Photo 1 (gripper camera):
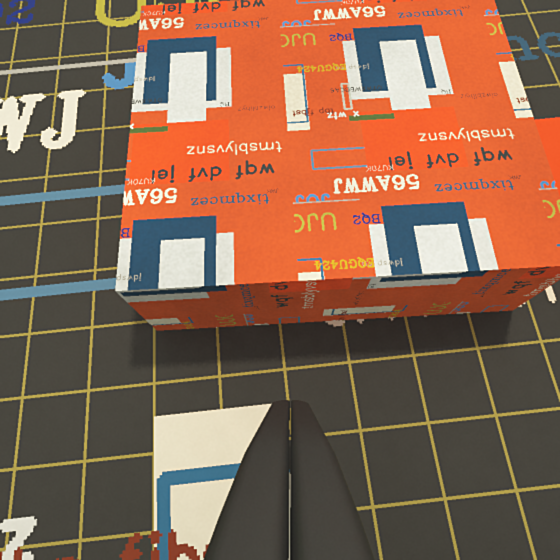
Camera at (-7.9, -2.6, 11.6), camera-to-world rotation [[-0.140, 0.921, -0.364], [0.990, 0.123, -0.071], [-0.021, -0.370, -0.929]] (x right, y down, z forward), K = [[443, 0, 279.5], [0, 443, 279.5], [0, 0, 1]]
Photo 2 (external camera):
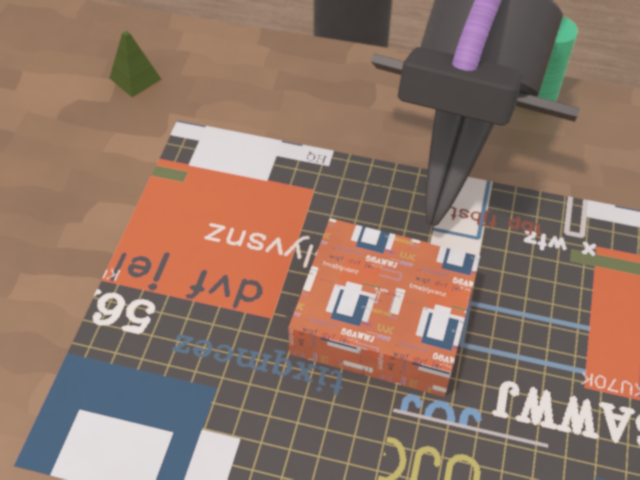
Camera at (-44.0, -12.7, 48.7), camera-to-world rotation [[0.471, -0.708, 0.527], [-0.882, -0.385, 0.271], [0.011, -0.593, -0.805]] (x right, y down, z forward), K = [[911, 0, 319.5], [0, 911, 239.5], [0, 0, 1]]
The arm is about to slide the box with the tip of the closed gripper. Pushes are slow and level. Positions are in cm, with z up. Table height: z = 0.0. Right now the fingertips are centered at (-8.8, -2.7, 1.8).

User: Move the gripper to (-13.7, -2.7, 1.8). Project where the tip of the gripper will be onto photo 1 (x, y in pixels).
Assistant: (316, 210)

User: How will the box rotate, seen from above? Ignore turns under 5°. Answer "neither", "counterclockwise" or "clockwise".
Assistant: neither
